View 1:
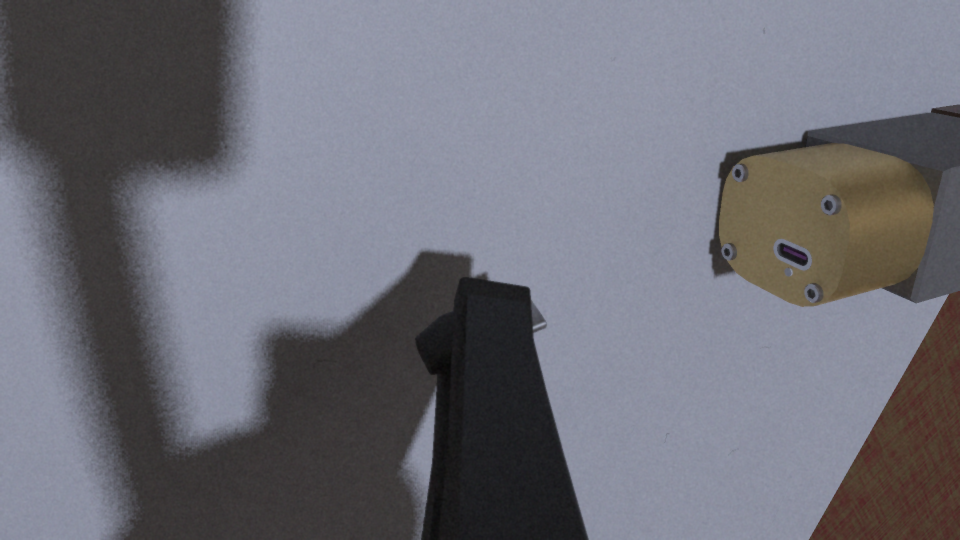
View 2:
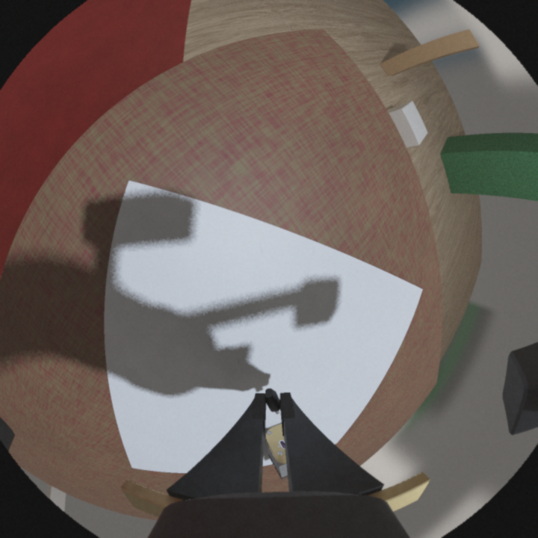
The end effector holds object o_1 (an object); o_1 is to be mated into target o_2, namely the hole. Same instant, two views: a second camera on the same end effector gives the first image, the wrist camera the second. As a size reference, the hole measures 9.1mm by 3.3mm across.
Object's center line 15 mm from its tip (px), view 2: x=272, y=399
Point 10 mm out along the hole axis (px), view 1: x=758, y=262
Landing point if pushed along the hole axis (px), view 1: x=789, y=252
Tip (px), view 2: x=277, y=409
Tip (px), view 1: x=537, y=311
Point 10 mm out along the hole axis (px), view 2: x=282, y=440
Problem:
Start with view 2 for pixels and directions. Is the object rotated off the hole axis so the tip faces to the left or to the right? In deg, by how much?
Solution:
Right, 9°
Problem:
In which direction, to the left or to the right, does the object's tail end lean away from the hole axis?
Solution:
Left
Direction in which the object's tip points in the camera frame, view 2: [0.25, 0.92, 0.30]
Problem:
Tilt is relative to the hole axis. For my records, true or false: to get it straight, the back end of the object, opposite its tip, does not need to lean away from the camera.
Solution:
False
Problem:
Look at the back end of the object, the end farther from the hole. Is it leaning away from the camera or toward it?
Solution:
Toward it
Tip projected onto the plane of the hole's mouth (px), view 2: x=282, y=443
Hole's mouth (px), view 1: x=792, y=254
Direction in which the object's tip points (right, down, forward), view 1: [0.90, -0.33, 0.28]
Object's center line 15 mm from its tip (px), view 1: x=467, y=338
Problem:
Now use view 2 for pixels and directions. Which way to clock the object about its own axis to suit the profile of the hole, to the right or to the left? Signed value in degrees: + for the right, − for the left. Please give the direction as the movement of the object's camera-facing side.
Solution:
22
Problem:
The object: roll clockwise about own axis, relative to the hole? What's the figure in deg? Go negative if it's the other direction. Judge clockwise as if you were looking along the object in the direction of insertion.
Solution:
22
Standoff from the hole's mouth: 66 mm
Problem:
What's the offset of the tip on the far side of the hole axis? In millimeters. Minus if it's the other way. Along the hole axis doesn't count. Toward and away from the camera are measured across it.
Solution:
1
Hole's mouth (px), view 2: x=283, y=444
